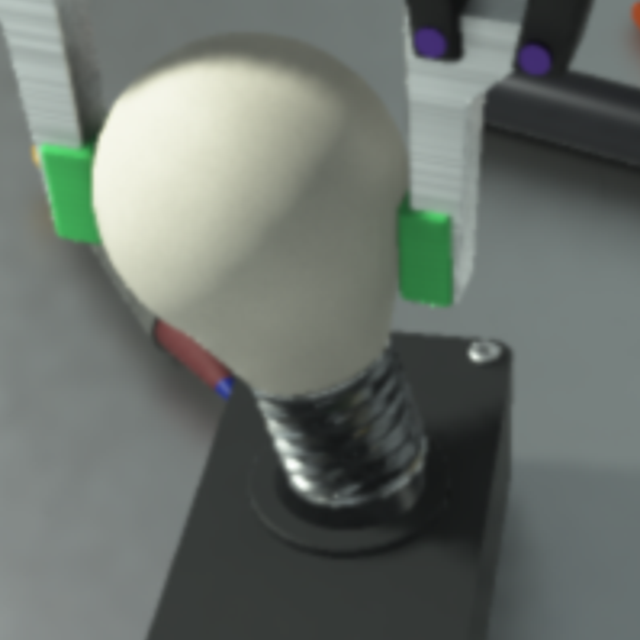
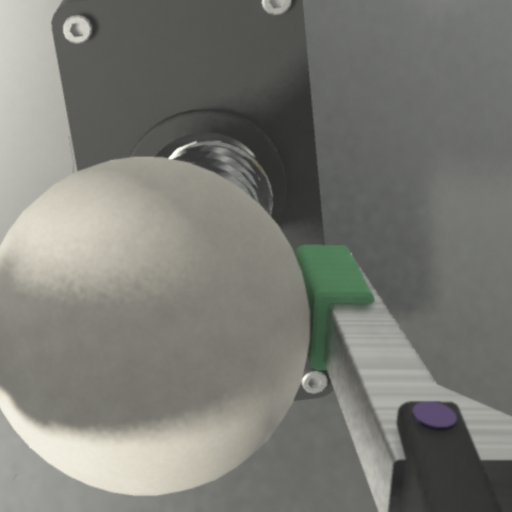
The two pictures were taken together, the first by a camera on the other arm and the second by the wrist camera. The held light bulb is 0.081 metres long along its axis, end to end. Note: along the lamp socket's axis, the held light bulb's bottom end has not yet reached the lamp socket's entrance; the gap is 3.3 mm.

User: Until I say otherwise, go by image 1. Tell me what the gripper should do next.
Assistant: Tilt the held light bulb's tail end 14 degrees right and 7 degrees toward the camera, pivoting on its leading end. Shift the held light bulb 2.1 mm left. Then slide it straight in.
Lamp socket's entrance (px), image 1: (350, 476)
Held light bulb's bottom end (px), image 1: (361, 464)
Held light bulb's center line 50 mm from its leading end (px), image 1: (269, 227)
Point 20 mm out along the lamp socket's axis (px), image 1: (344, 393)
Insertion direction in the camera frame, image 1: [-0.07, 0.71, 0.70]
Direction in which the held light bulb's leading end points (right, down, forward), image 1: [0.19, 0.75, 0.63]
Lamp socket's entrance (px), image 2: (204, 191)
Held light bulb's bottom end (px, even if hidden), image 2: (215, 195)
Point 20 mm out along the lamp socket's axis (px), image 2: (210, 228)
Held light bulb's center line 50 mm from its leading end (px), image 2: (155, 300)
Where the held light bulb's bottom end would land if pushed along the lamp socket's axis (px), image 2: (214, 189)
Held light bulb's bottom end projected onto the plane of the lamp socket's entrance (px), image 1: (362, 477)
